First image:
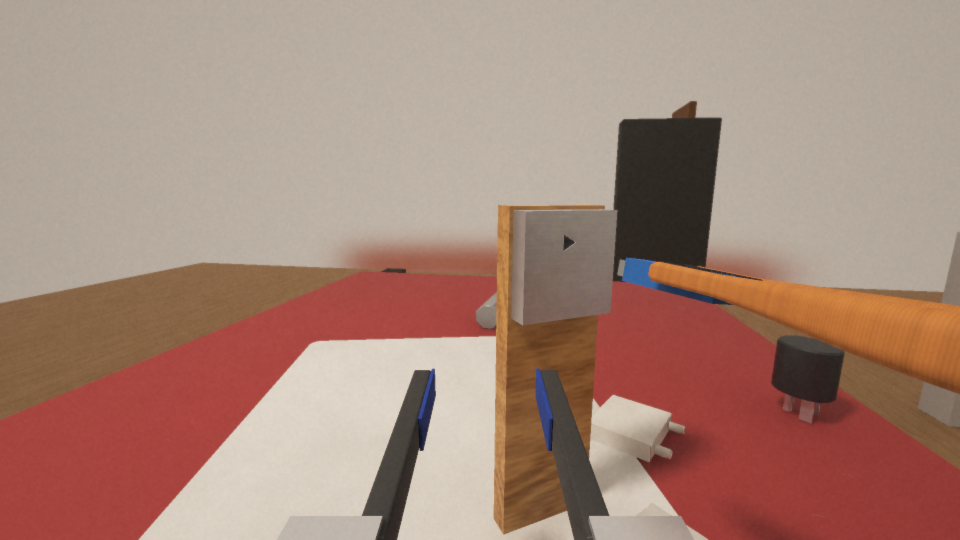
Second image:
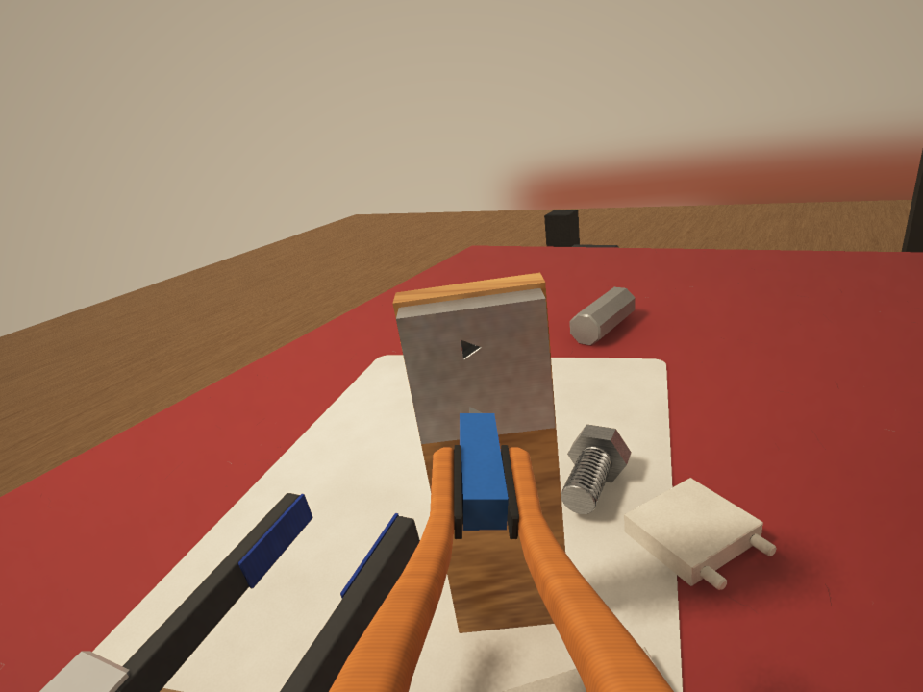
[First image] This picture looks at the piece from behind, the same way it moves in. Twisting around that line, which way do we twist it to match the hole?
Counterclockwise.
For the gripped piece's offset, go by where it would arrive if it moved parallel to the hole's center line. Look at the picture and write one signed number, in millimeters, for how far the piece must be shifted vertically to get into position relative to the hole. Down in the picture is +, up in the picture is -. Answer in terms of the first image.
-4.1 mm
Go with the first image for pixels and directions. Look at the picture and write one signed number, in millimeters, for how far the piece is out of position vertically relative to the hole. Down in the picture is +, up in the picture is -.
+4.1 mm
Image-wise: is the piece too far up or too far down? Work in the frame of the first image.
Too far down
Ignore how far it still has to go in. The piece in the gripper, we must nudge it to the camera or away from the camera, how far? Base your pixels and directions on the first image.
To the camera, 1.2 mm.
